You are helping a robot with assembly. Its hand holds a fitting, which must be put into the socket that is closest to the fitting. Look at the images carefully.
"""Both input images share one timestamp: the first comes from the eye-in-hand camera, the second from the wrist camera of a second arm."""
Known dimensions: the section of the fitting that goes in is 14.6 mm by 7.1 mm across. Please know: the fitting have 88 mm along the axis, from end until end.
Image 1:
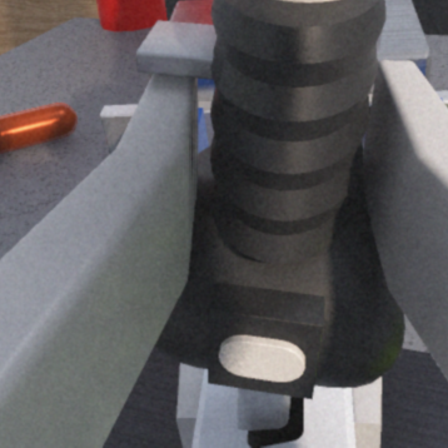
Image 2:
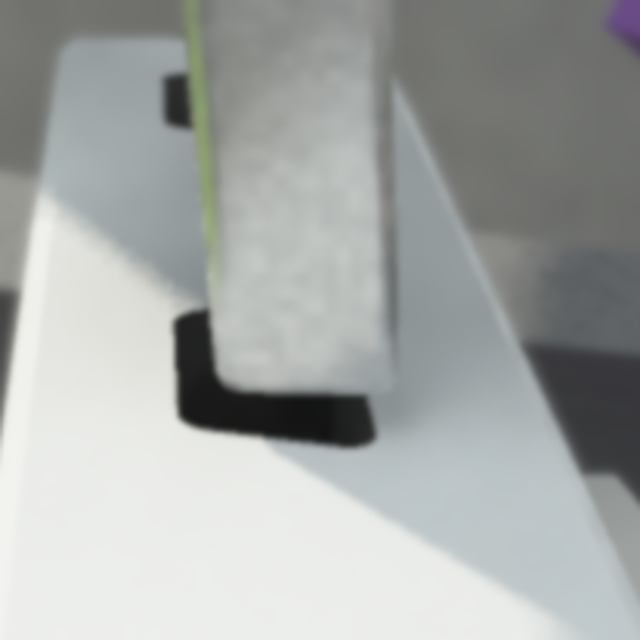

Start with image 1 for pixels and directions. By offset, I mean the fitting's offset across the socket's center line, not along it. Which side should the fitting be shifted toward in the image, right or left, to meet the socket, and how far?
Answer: Right, 1 mm
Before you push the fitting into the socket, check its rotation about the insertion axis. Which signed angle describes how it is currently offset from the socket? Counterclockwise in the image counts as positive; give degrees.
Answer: -3.5°
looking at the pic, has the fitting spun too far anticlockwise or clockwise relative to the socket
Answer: clockwise
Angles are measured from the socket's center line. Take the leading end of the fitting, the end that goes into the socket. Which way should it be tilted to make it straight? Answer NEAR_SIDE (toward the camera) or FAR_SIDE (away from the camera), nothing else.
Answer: NEAR_SIDE
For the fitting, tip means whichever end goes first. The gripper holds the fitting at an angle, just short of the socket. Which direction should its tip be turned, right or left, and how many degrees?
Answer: Right, 6.7 degrees
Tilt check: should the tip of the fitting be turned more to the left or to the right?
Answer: right
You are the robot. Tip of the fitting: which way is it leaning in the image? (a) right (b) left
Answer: b
